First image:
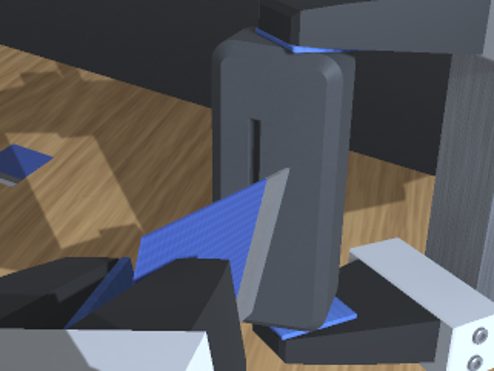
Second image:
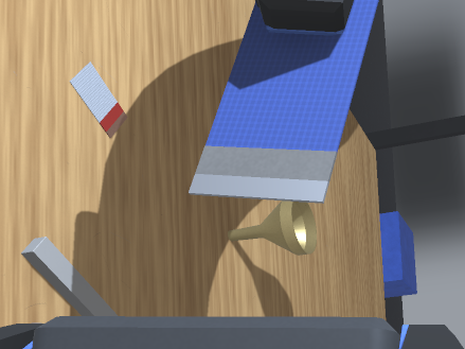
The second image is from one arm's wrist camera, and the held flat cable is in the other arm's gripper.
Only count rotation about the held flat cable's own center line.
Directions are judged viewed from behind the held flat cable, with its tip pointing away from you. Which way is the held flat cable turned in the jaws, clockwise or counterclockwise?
clockwise
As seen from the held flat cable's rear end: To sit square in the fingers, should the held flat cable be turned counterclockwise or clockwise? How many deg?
counterclockwise, 18°
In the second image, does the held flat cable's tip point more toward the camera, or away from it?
toward
